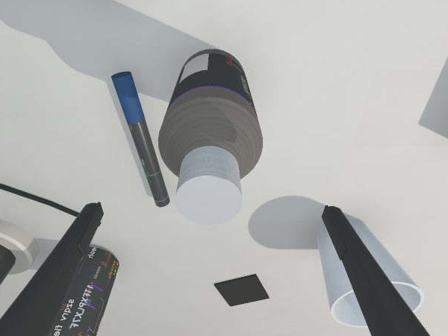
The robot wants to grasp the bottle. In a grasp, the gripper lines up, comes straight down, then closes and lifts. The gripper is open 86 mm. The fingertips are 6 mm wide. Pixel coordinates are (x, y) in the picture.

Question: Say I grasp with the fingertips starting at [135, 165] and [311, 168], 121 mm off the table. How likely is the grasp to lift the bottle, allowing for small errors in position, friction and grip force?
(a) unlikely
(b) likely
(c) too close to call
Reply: b
